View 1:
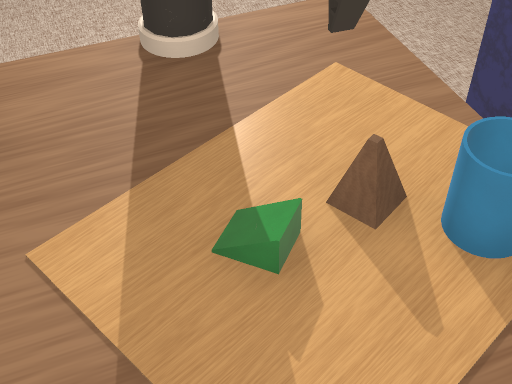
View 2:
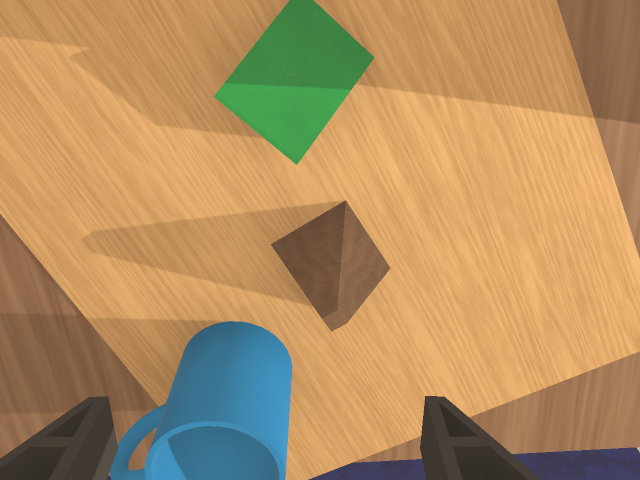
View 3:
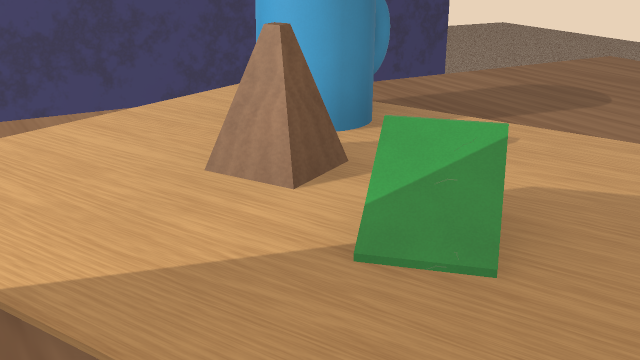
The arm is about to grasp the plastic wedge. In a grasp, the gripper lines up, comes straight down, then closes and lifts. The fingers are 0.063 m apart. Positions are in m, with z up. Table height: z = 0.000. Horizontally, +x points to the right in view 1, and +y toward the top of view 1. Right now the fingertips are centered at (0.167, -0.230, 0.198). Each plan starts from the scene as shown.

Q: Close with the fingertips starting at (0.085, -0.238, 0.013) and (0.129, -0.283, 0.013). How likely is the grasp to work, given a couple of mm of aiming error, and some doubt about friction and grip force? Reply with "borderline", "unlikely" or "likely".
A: unlikely

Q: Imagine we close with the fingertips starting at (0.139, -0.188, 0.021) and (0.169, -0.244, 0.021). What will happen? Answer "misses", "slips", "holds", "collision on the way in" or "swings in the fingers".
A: slips

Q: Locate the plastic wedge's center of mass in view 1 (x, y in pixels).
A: (266, 233)

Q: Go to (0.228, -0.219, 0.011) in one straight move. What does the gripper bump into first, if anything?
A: The pyramid

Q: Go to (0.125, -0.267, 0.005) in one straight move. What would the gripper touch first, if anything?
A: The plastic wedge

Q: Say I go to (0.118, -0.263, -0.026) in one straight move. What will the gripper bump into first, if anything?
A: The plastic wedge
